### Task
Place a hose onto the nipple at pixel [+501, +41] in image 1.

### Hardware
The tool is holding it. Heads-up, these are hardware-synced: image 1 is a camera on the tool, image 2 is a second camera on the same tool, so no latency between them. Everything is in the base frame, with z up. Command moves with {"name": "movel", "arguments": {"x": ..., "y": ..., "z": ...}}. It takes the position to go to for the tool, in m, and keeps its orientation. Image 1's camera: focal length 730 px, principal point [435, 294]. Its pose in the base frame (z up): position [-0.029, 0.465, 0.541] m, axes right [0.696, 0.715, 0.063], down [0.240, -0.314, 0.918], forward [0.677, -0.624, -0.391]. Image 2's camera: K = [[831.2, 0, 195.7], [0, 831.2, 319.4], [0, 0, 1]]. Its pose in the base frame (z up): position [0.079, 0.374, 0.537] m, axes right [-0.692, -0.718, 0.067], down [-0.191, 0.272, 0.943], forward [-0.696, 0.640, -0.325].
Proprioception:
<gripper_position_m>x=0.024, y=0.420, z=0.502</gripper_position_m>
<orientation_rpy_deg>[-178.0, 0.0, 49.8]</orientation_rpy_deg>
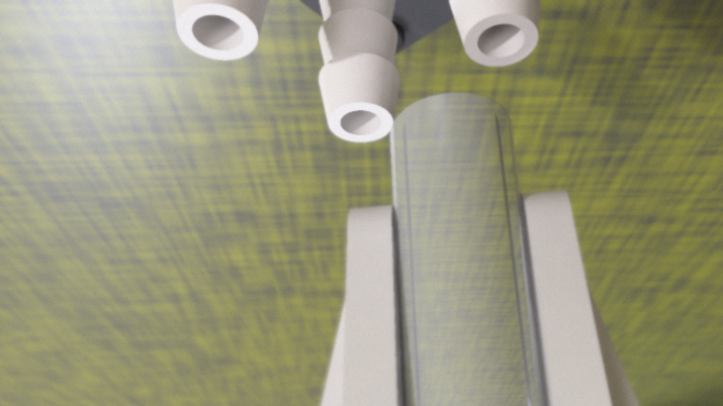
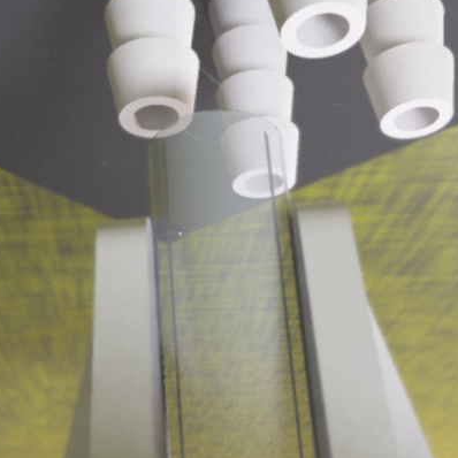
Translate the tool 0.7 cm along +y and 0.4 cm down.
{"name": "movel", "arguments": {"x": 0.024, "y": 0.427, "z": 0.498}}
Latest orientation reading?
[-178.0, 0.0, 49.8]
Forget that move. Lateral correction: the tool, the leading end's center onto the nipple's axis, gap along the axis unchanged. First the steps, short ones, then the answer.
Now at x=0.024, y=0.420, z=0.502
Move by x=0.000, y=0.008, z=0.000
x: 0.024 + 0.000 = 0.024
y: 0.420 + 0.008 = 0.428
z: 0.502 + 0.000 = 0.502
=> {"name": "movel", "arguments": {"x": 0.024, "y": 0.428, "z": 0.502}}
